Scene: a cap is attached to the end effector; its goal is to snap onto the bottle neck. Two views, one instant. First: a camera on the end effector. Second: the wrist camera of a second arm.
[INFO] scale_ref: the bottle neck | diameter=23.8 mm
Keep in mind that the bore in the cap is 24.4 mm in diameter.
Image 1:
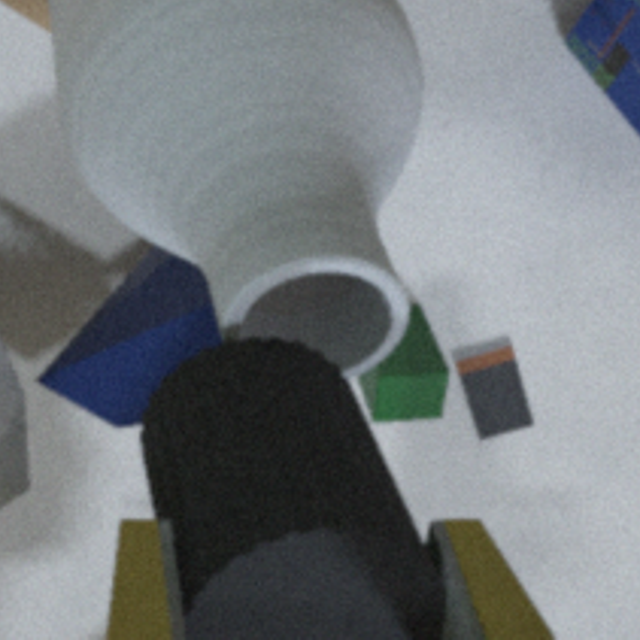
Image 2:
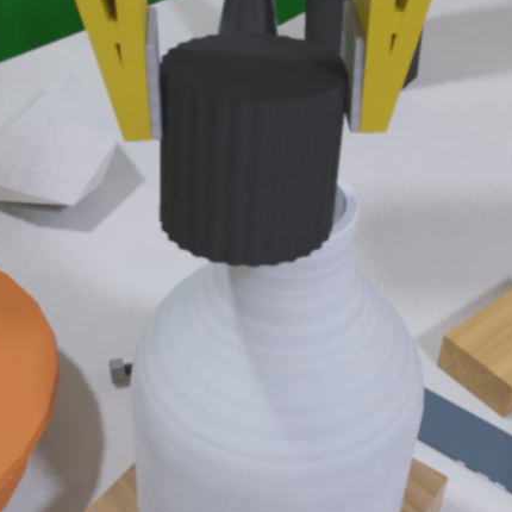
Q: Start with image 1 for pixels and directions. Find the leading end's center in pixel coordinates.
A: (248, 426)

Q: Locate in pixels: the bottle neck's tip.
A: (316, 327)

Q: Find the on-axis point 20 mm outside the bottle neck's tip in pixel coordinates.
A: (366, 477)

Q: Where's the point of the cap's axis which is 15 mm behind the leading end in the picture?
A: (282, 531)

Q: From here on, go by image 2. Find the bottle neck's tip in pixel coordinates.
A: (290, 199)

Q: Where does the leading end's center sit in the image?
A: (245, 220)

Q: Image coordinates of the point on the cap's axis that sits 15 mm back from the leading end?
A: (250, 136)

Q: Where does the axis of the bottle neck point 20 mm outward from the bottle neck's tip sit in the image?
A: (298, 103)

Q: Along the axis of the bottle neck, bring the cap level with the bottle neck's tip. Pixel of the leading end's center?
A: (244, 243)

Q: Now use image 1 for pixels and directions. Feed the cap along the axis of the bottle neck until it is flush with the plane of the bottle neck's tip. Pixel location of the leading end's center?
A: (240, 391)

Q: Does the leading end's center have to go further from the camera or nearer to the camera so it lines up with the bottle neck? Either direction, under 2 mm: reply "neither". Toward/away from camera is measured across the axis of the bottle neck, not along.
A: Nearer

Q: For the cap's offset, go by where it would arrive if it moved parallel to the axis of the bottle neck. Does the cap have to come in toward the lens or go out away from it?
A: in

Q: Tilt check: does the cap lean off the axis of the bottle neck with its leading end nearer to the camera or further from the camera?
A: Further

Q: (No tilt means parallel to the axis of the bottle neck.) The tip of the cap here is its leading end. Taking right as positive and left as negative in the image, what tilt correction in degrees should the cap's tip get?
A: 4°

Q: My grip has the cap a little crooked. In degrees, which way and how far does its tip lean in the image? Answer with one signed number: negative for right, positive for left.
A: 4°

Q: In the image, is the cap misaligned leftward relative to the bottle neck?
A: Yes

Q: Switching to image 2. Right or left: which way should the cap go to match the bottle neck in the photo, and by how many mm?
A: Right, 7.3 mm

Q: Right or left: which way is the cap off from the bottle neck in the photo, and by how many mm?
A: Left, 7.3 mm
